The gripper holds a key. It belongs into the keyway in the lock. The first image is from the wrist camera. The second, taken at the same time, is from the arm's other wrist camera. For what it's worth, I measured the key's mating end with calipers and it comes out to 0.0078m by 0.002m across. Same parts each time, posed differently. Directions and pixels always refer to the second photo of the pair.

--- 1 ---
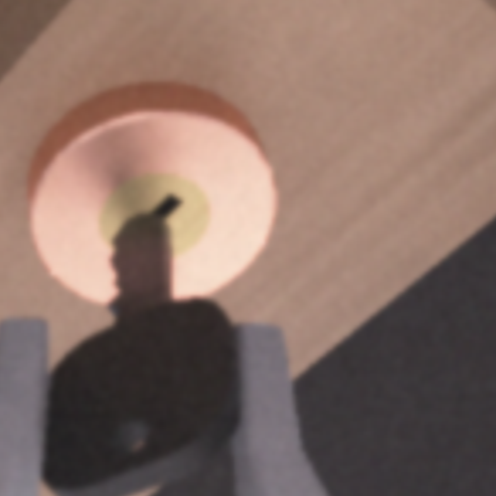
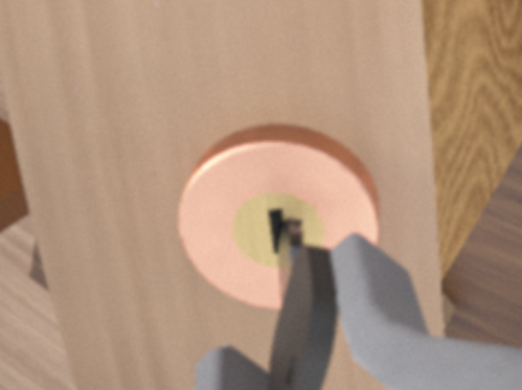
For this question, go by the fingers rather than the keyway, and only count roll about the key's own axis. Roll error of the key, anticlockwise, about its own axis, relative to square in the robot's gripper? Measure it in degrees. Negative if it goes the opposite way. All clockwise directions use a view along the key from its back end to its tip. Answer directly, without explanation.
+31
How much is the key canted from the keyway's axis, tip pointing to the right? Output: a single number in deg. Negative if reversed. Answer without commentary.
-7
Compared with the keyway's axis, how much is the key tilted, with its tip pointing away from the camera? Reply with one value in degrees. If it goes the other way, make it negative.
+4

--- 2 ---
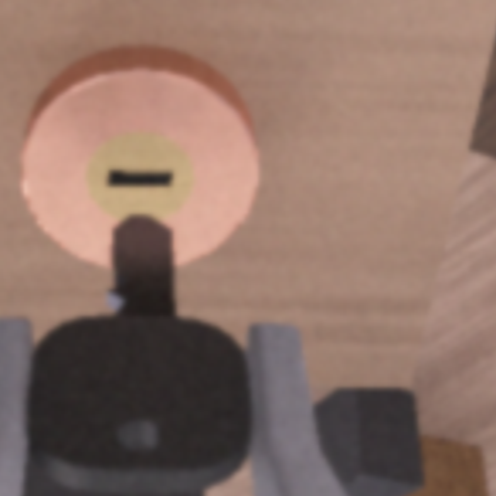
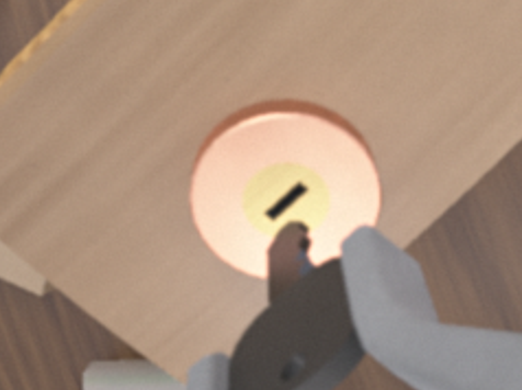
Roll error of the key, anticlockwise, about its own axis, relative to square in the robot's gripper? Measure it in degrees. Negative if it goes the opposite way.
0
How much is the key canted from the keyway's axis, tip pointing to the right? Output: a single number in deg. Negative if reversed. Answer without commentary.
0
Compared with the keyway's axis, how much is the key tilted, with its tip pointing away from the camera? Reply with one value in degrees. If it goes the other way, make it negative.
0

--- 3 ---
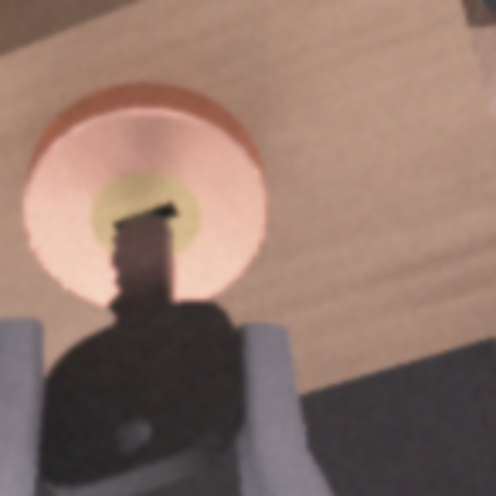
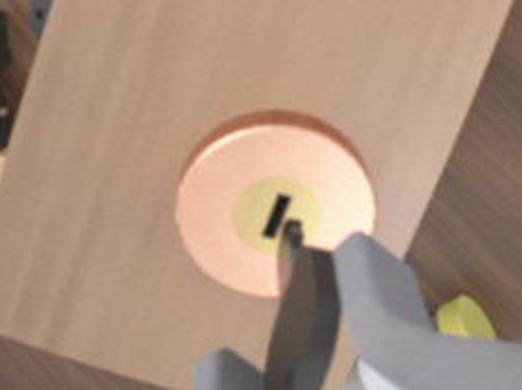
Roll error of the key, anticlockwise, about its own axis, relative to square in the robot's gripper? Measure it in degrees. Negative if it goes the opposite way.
+28
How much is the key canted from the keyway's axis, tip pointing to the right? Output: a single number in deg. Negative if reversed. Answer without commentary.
+1
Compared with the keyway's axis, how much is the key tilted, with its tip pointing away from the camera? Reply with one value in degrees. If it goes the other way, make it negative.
+1

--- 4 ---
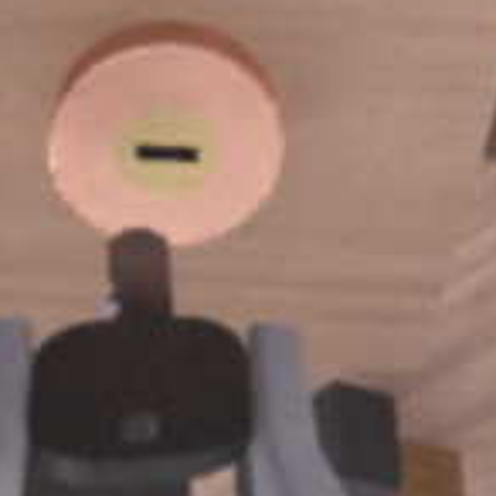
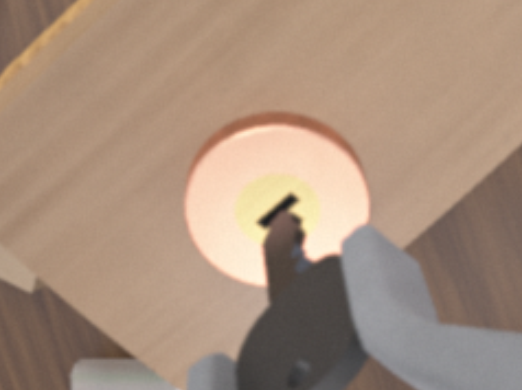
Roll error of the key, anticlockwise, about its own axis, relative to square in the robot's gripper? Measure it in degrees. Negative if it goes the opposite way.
+5
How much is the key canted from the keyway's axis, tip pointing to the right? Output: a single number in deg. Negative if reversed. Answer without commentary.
-2
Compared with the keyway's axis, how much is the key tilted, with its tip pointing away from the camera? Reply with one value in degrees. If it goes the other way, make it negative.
-4

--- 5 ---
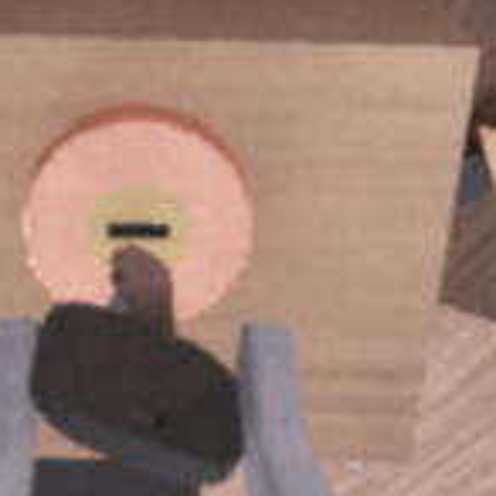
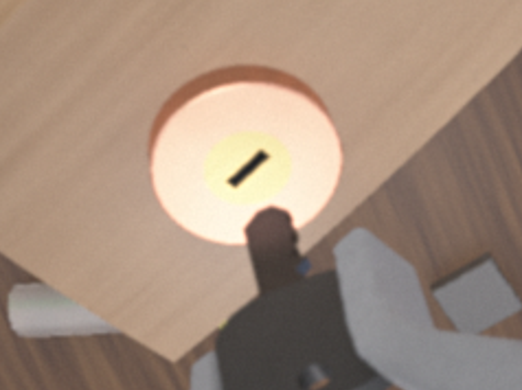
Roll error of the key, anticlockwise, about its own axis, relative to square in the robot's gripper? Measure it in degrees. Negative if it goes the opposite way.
-23
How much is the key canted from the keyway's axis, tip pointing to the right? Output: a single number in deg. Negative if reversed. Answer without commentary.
0
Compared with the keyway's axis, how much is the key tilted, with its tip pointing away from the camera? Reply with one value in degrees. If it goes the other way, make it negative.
0
